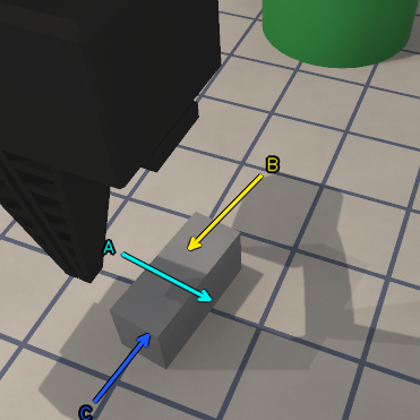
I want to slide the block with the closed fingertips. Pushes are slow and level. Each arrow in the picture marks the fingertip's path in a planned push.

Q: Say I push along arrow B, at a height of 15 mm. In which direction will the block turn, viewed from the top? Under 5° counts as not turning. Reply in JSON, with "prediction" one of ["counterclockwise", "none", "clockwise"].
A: {"prediction": "counterclockwise"}
